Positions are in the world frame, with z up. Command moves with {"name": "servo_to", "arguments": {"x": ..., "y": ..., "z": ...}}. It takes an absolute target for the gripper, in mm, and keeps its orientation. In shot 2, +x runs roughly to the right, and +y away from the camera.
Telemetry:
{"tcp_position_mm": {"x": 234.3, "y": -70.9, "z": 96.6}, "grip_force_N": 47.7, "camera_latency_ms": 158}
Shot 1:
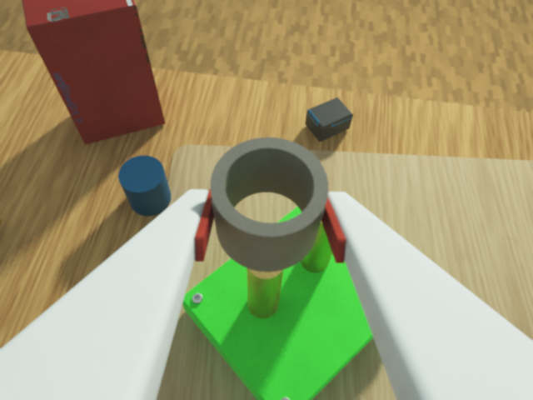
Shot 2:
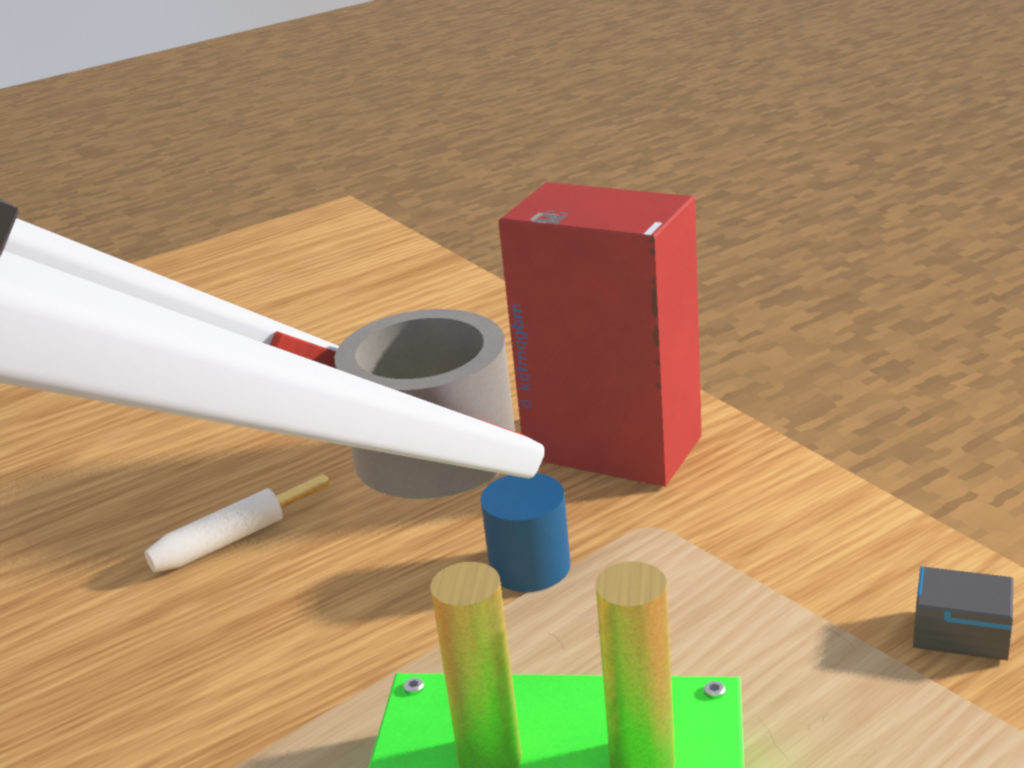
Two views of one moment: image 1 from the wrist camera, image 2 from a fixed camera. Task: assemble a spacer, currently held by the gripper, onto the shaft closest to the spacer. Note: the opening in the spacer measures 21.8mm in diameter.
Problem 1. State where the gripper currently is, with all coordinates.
{"x": 234.3, "y": -70.9, "z": 96.6}
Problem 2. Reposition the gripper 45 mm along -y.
{"name": "servo_to", "arguments": {"x": 234.3, "y": -115.9, "z": 96.6}}
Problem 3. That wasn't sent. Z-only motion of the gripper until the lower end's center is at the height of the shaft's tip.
{"name": "servo_to", "arguments": {"x": 234.3, "y": -70.9, "z": 66.7}}
